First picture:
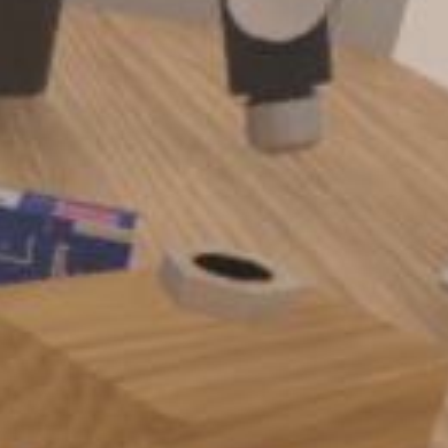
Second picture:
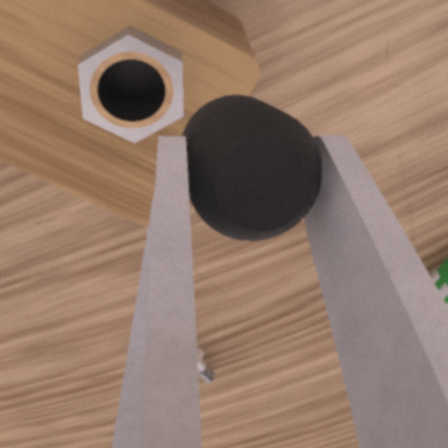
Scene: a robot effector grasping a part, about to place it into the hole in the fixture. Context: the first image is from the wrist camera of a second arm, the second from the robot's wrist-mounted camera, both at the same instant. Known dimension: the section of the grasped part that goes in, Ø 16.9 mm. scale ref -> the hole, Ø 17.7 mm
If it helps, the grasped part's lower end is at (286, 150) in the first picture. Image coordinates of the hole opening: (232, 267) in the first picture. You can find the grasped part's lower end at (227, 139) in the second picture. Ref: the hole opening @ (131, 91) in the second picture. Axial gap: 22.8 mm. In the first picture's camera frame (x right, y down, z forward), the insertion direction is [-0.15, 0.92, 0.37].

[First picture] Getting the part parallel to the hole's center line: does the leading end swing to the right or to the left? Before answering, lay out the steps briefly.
Leading end at (286, 150)
20 mm back along its center line: (278, 60)
If it were straight, that would be at (309, 62)
The difference has a component of 31.1 px to the left
At about 4.7 px/mm, that's 31.1 / 4.7 = 6.6 mm
Its rear end leans asin(6.6 / 20) = 19° that way, so its leading end points to the right
Answer: left
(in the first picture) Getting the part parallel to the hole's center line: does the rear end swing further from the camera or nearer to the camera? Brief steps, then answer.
If it were straight, the part would be seen about 79° from end-on
It's seen about 83° from end-on
Its rear end leans 83 - 79 = 4° further from the camera, so its leading end points nearer to the camera
Answer: nearer
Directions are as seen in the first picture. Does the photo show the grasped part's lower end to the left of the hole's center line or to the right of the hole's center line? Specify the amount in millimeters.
5.0 mm right
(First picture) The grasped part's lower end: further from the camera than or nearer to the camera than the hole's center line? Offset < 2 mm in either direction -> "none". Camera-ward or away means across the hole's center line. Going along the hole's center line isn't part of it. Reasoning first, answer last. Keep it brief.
The first picture: leading end at (286, 150), hole at (232, 267)
The second picture: leading end at (227, 139), hole at (131, 91)
Let g be the gap along the axis, d the offset away from the first picture's camera, and s the offset to the right in the first picture
s ≈ 5.0 mm
In the first picture it looks 28.2 mm out along the axis: 0.96 g + 0.29 d = 28.2
In the second picture it looks 22.5 mm across the axis (right is positive): 0.95 d + 0.3 s = 22.5
Solving: g = 22.7 mm, d = 22.1 mm
Answer: further
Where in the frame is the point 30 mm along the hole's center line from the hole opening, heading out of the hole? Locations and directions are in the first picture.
(266, 132)
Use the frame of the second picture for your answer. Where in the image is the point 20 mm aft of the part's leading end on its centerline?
(239, 155)
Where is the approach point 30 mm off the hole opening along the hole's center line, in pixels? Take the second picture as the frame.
(123, 148)
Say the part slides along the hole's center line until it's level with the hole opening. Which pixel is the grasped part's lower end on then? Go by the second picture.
(219, 97)
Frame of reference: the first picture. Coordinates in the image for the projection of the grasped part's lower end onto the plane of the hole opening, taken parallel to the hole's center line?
(262, 246)
